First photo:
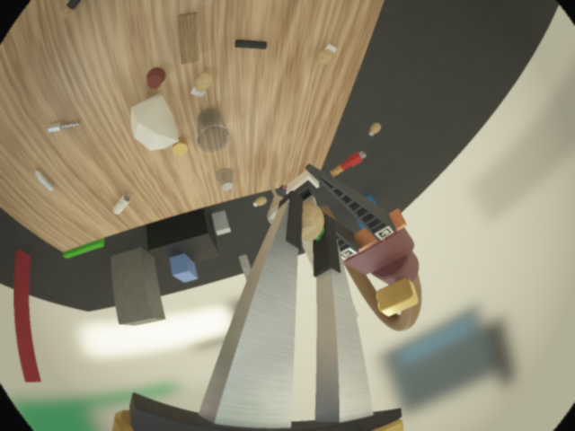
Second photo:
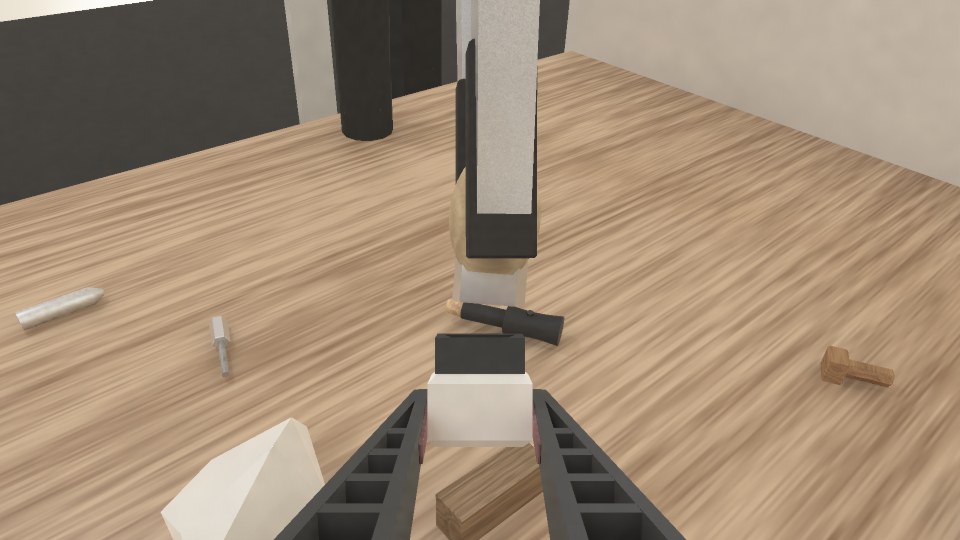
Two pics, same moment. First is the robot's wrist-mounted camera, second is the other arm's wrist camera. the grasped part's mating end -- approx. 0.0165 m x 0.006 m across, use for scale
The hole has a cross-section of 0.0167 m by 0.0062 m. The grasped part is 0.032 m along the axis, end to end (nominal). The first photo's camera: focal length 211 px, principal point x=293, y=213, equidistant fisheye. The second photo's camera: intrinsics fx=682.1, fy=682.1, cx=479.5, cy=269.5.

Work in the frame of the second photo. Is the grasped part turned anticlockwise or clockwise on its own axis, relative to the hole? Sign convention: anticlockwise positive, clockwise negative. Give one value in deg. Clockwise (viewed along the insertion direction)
-3

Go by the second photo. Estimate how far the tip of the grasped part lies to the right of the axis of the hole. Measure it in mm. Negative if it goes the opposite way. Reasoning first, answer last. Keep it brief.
Tip at x=487, y=303, hole at x=480, y=335
Gap along the axis ≈ 7.4 mm
Pushed straight in, it lands at x=487, y=337
Its miss has a component of 7.8 px to the right
Scale that way ≈ 4.47 px/mm
Offset = 7.8 / 4.47 = 1.7 mm
Answer: 1.7

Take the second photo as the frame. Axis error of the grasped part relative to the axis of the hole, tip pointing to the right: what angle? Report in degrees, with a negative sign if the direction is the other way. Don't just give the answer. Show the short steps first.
Tip at x=487, y=303
10 mm back along its center line: x=491, y=258
If it were straight, that would be at x=487, y=258
The difference has a component of 3.6 px to the right
At about 4.51 px/mm, that's 3.6 / 4.51 = 0.8 mm
Its back end leans asin(0.8 / 10) = 5° that way, so its tip points to the left
Answer: -5
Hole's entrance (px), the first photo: x=302, y=196
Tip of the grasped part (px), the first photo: x=306, y=203
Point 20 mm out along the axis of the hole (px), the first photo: x=301, y=214
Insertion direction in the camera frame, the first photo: [0.05, -0.63, 0.77]
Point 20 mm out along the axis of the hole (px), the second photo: x=480, y=247
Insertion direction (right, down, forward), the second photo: [0.00, 1.00, 0.01]
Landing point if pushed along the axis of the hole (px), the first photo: x=306, y=197

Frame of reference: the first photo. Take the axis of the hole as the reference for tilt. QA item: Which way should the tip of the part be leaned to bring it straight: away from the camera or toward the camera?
The tip should be leaned 4° toward the camera.
